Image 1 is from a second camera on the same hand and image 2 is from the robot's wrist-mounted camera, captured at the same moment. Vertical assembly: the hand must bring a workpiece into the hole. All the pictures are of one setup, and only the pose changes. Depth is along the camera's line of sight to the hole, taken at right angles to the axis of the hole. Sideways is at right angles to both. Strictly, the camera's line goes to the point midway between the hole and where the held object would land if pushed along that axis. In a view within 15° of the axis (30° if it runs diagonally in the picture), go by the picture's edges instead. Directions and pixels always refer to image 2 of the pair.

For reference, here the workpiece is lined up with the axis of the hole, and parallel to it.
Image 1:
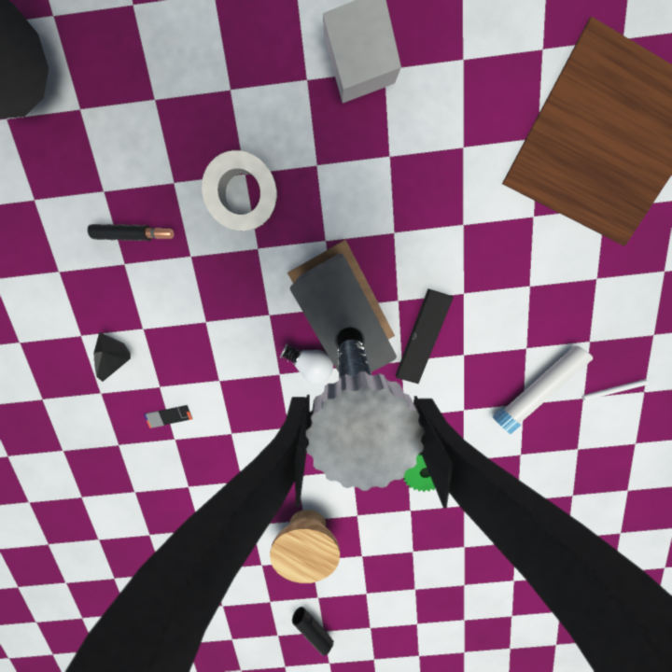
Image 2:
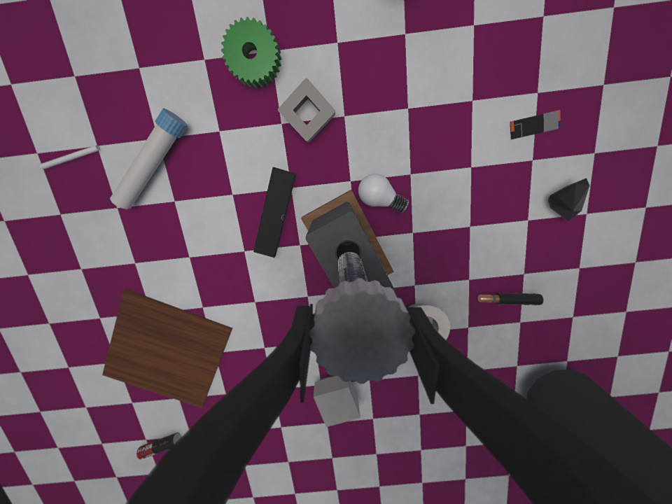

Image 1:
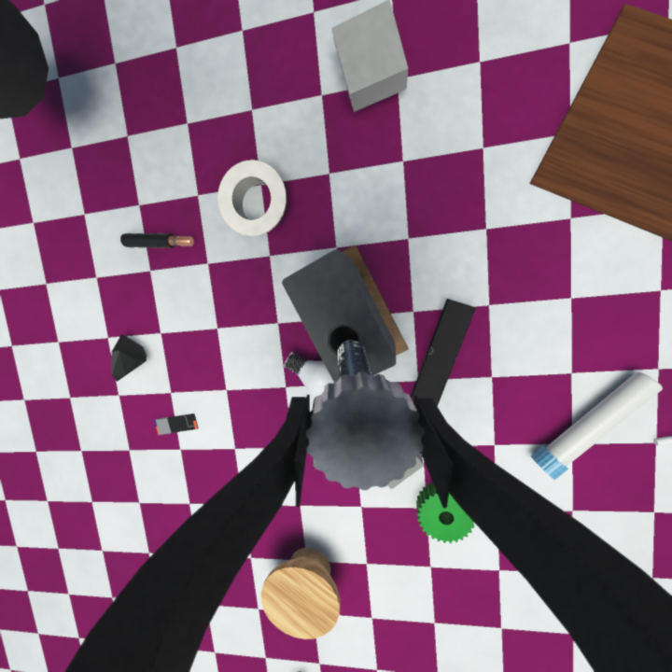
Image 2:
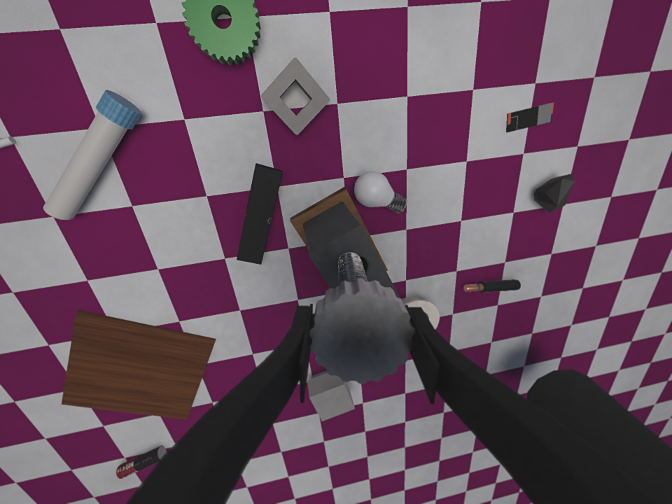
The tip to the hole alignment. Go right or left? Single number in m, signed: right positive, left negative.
+0.0020
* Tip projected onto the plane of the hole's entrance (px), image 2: (348, 261)
